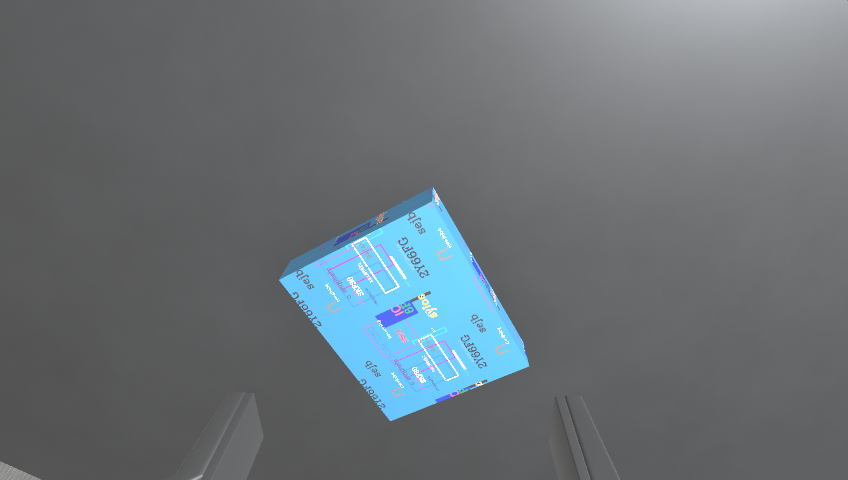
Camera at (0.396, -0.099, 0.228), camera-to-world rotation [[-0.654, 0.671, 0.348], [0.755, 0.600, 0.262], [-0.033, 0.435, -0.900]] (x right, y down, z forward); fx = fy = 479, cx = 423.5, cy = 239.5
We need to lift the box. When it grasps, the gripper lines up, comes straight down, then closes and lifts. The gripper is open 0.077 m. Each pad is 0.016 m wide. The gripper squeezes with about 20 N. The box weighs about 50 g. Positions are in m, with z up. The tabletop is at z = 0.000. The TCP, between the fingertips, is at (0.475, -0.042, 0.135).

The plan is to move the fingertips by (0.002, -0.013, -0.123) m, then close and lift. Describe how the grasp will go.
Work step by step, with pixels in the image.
Open fingertips: (321, 213) and (478, 213)
Their height above the table: 0.012 m
Way in: clear.
The fingers overlap it by 0.008 m from their tips.
They meet a corner or a slope.
That's too steep for friction to hold.
Answer: It slips out as the fingers close.
